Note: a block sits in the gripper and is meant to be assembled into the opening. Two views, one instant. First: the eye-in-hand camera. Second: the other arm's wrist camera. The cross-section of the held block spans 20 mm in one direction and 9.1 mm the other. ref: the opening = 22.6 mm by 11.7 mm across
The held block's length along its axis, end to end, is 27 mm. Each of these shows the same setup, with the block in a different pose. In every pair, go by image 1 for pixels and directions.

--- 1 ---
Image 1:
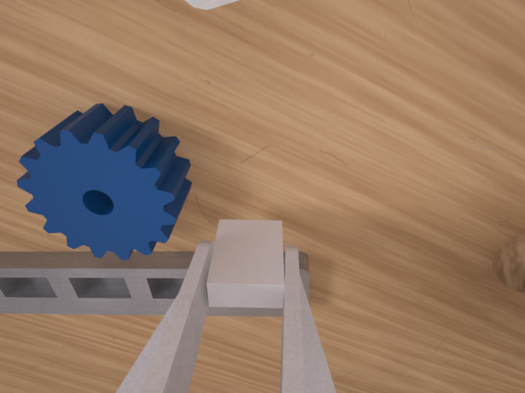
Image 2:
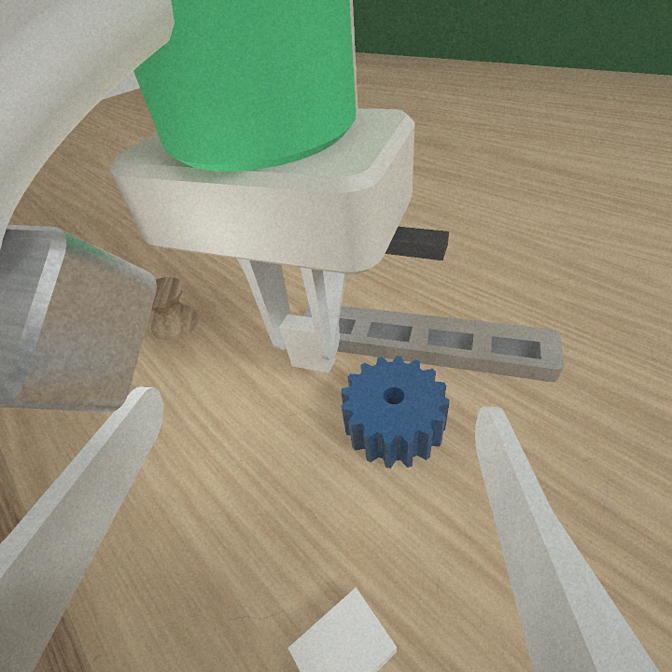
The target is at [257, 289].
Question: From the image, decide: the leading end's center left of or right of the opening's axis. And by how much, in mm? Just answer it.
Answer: Left, 5 mm
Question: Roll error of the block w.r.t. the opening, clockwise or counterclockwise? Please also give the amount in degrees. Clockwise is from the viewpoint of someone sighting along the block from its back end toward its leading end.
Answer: Clockwise, 3.9°
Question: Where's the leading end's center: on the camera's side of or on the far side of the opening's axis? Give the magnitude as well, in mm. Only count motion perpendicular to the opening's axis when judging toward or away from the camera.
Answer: Camera's side, 32 mm

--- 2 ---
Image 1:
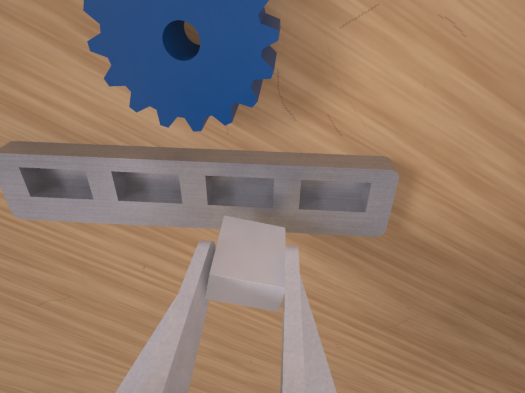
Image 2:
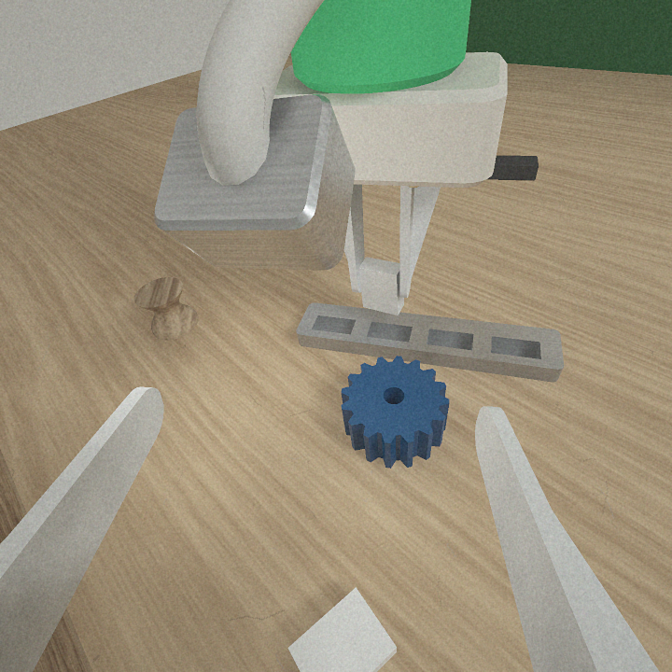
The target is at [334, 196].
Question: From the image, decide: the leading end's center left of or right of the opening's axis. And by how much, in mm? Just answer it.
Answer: Left, 27 mm
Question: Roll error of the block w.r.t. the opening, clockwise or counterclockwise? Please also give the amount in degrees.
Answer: Clockwise, 11.1°
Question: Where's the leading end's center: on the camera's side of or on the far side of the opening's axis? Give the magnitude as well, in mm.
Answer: Far side, 8 mm

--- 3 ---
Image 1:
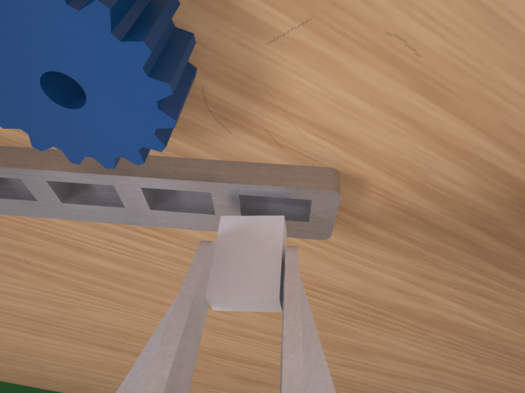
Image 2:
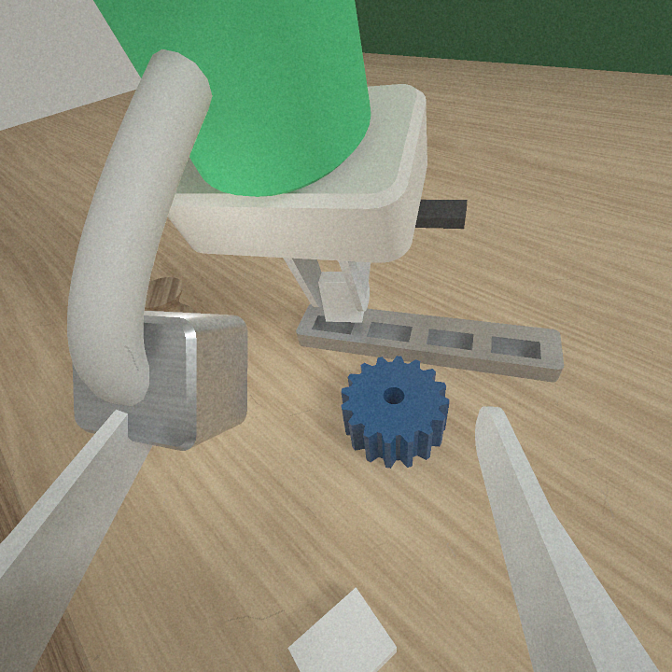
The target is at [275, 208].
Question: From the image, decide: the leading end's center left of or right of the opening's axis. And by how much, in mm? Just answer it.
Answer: Left, 6 mm
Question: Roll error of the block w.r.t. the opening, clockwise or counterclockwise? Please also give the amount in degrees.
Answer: Counterclockwise, 6.6°
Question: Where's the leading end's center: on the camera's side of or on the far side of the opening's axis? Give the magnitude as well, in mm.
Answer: Far side, 3 mm

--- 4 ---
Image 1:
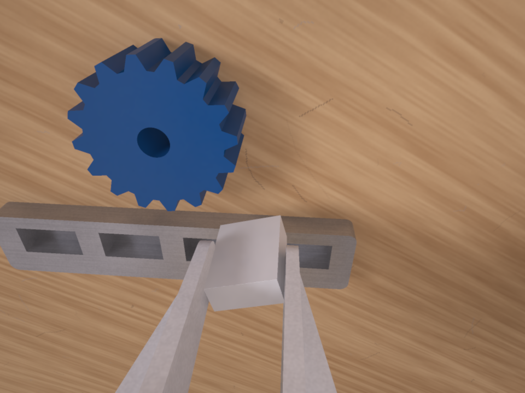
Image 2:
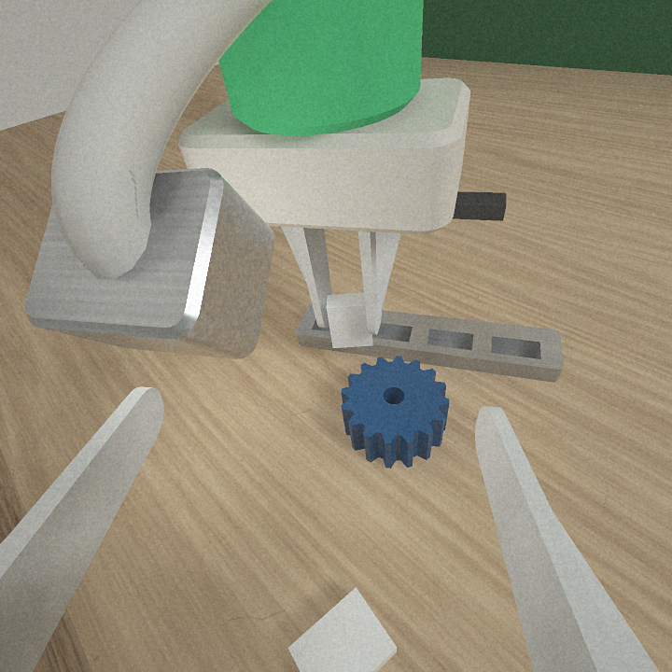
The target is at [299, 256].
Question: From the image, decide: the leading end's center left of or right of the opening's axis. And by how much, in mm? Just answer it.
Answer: Left, 16 mm
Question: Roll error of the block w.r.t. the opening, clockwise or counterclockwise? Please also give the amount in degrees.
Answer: Counterclockwise, 15.5°
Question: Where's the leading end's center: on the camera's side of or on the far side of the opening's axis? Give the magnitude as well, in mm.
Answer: Camera's side, 17 mm

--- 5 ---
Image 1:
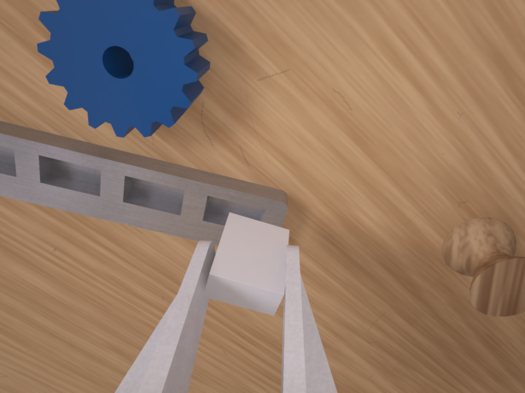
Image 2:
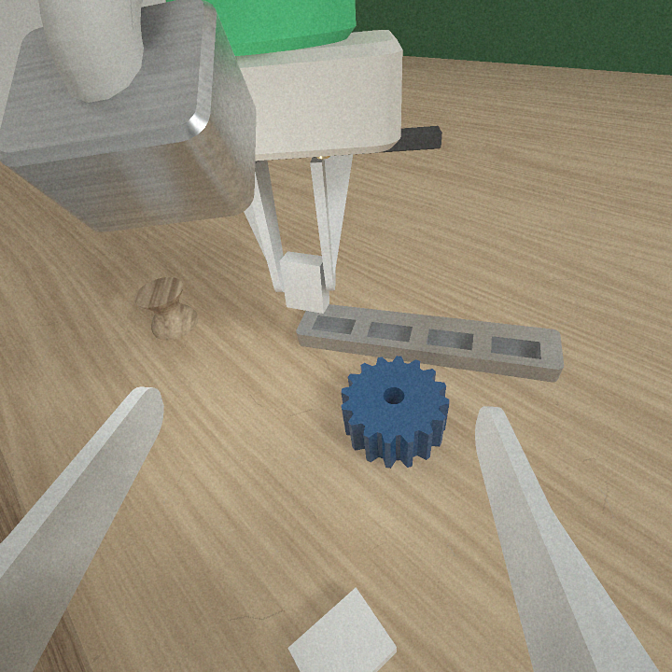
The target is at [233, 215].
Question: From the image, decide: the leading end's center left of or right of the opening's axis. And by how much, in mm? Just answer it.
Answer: Right, 9 mm
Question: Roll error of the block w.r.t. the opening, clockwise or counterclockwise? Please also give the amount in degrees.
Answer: Clockwise, 2.0°
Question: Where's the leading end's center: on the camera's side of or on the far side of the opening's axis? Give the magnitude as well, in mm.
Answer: Camera's side, 9 mm

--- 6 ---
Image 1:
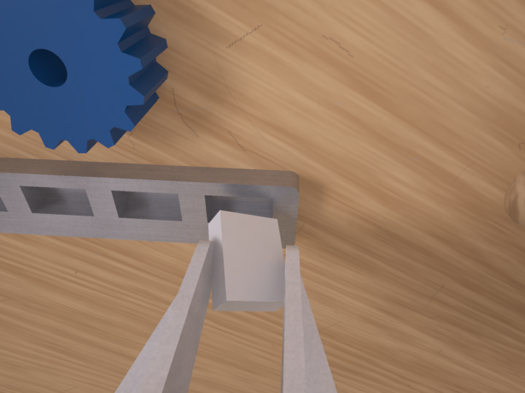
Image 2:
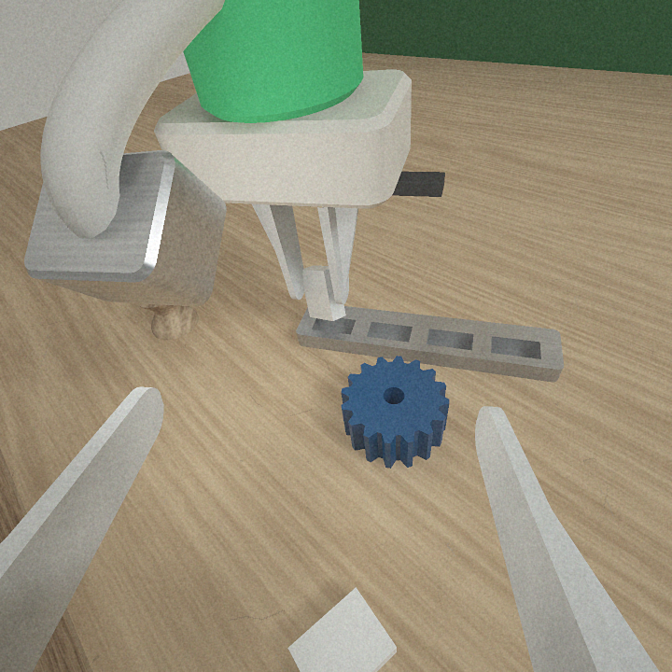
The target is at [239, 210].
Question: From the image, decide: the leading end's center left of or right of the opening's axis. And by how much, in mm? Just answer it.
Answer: Right, 2 mm
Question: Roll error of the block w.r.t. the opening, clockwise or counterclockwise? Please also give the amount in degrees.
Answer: Clockwise, 28.2°
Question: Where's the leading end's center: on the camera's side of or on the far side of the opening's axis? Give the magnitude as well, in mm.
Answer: Camera's side, 2 mm
